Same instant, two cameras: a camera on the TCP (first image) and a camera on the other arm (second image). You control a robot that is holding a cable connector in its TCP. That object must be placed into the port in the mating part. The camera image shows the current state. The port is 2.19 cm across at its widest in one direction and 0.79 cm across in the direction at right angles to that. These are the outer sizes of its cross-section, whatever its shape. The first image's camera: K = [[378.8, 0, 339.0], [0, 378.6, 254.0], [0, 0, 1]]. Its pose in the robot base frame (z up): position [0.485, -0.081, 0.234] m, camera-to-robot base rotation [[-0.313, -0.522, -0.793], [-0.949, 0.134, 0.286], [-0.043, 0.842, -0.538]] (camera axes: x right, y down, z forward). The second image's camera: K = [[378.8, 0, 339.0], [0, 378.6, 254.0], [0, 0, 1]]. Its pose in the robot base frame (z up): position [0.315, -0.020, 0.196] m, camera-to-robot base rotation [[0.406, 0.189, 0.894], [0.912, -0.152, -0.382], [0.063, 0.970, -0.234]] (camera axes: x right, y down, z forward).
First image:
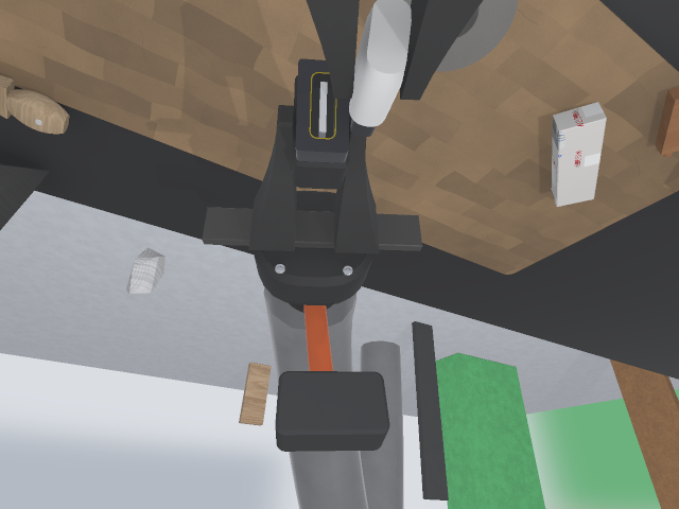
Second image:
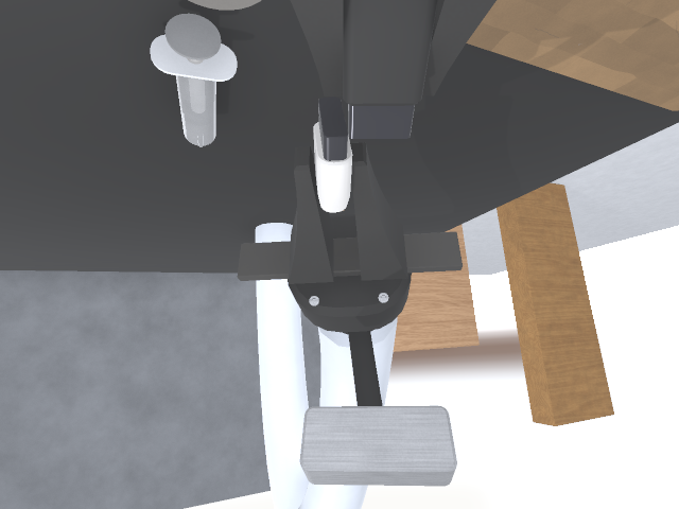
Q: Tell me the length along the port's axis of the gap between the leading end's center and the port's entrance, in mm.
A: 1.9
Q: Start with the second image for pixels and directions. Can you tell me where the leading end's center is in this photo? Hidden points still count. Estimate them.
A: (332, 115)
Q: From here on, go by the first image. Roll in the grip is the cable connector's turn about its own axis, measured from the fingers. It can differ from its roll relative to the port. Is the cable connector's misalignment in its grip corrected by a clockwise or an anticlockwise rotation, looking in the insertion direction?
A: Anticlockwise
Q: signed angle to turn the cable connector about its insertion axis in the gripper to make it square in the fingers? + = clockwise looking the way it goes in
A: -7°
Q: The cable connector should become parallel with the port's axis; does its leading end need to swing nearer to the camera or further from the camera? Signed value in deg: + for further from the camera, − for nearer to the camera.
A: 3
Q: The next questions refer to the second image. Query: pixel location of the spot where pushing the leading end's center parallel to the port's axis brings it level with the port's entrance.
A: (332, 110)
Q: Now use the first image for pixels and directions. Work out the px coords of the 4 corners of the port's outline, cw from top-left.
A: (312, 72), (336, 74), (334, 138), (310, 137)
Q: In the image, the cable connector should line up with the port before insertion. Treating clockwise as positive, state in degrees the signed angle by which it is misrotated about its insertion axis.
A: +7°
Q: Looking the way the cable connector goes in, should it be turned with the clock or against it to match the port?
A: Against it
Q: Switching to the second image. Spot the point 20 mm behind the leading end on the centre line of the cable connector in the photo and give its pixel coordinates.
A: (332, 166)
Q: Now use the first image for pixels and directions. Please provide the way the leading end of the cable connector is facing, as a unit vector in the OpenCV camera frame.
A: [-0.12, 0.15, 0.98]
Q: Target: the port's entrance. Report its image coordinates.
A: (323, 105)
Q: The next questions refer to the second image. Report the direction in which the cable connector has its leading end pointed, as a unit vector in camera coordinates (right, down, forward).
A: [0.02, -0.60, -0.80]
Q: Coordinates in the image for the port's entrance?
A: (376, 109)
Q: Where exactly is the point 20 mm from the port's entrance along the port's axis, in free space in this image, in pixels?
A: (372, 164)
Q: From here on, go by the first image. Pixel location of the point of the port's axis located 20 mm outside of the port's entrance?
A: (326, 69)
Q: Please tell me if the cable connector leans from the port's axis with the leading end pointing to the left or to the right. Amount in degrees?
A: 1 degree left
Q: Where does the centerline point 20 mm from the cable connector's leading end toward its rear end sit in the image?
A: (378, 66)
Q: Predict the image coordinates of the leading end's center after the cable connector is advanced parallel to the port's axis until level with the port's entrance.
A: (364, 108)
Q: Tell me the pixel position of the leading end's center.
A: (365, 105)
